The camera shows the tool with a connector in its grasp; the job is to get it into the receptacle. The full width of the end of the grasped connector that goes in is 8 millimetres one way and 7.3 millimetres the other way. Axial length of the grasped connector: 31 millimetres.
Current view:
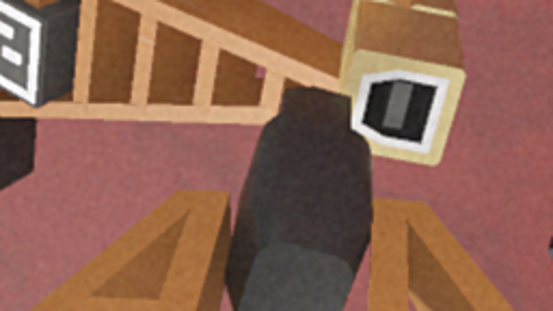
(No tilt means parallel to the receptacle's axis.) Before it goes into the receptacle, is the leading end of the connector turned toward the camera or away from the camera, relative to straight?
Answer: away
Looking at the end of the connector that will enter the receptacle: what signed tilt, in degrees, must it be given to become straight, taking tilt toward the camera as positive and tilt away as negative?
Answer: 5°
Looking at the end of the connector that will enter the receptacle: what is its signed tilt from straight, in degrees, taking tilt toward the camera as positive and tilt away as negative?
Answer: -5°
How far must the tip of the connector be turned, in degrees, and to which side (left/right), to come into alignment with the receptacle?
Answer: 2 degrees, right
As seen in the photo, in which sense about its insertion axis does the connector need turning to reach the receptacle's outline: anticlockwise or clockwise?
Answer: anticlockwise
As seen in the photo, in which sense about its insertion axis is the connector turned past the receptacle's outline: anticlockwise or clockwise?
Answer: clockwise
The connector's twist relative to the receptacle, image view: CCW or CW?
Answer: CW
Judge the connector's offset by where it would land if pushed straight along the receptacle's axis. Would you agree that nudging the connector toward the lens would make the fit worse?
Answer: Yes
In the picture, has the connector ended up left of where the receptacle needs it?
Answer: Yes
